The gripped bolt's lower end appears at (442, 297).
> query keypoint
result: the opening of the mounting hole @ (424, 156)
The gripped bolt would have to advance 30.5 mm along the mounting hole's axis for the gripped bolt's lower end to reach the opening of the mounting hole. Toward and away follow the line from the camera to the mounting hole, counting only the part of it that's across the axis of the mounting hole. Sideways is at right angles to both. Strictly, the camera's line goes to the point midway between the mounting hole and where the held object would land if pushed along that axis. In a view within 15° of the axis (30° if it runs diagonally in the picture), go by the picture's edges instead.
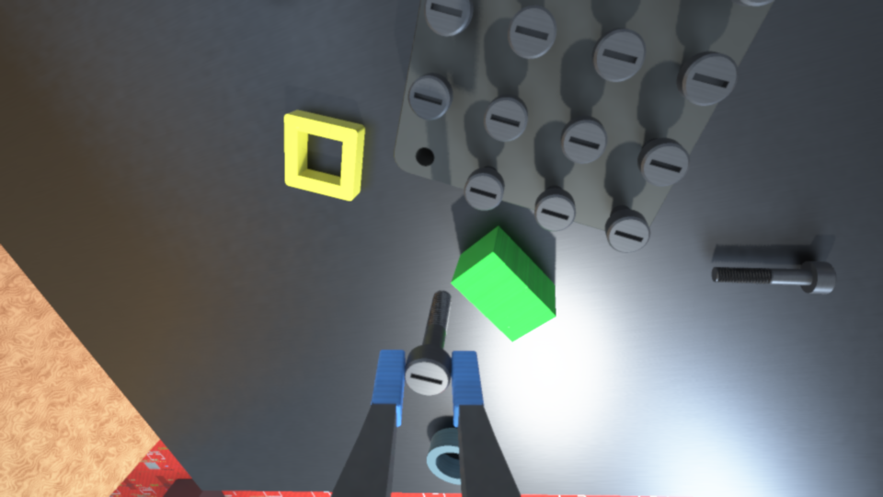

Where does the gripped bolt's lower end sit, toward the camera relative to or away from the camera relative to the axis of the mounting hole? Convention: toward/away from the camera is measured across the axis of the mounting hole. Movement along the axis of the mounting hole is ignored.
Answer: away
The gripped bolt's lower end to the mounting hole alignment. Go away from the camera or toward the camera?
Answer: toward
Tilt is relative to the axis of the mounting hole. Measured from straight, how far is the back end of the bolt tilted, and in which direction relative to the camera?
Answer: 5°, toward the camera
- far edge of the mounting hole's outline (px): (421, 165)
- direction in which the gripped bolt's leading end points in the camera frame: [0.12, -0.44, 0.89]
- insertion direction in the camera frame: [0.21, -0.47, 0.85]
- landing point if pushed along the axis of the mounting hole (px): (455, 260)
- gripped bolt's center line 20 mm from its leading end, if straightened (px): (431, 328)
